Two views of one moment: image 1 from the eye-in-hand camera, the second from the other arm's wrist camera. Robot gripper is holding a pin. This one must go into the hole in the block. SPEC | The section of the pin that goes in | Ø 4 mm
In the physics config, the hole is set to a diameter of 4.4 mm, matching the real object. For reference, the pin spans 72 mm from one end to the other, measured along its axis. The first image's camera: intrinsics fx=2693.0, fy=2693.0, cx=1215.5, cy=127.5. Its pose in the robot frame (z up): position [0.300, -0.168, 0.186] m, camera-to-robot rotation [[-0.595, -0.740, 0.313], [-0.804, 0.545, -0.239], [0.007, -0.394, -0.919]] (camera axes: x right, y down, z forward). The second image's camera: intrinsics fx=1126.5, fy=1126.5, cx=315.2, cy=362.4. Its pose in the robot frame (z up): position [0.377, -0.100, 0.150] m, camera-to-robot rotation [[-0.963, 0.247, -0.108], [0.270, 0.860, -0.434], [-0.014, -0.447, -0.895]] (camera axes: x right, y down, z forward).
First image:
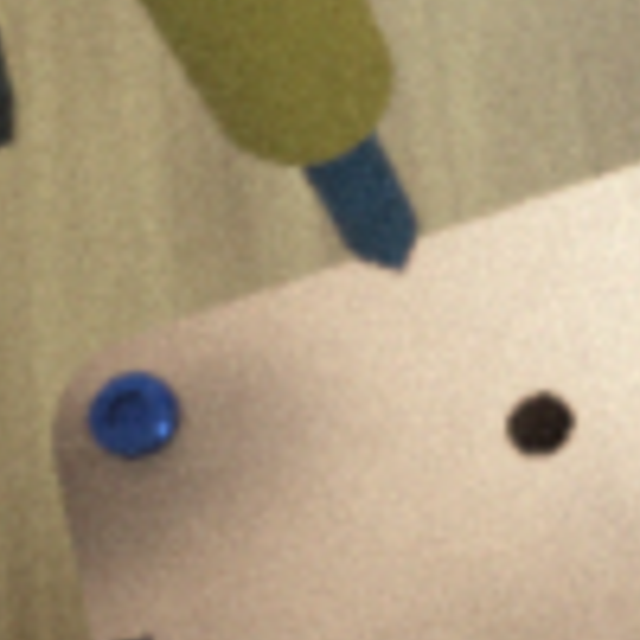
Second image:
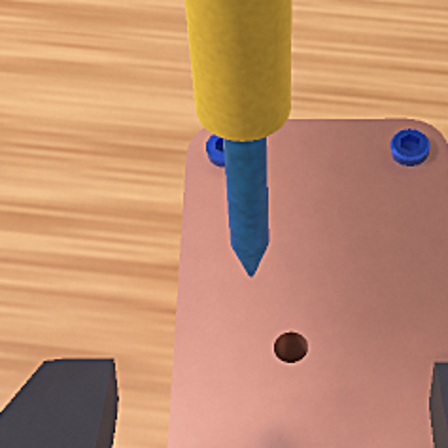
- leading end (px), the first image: (401, 268)
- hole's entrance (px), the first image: (540, 425)
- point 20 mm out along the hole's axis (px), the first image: (459, 319)
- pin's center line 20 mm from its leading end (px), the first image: (326, 129)
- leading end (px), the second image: (251, 274)
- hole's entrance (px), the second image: (291, 347)
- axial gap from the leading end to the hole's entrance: 21.1 mm
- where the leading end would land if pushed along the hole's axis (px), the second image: (262, 362)
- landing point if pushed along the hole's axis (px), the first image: (493, 385)

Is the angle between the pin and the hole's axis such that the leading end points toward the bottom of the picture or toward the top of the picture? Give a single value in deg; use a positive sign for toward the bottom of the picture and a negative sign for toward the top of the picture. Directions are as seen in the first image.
0

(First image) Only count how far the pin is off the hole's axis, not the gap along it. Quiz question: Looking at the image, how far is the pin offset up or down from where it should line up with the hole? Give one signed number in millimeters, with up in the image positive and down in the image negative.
+2.6 mm

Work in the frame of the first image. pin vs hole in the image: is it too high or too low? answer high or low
high

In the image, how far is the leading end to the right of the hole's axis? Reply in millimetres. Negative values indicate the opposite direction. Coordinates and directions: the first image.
-3.2

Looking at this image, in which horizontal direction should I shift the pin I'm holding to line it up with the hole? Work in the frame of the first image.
To the right.

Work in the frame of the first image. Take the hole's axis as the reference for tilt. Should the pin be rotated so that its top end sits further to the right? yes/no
no

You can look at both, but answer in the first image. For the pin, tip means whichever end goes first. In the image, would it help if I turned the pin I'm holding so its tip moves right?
Yes
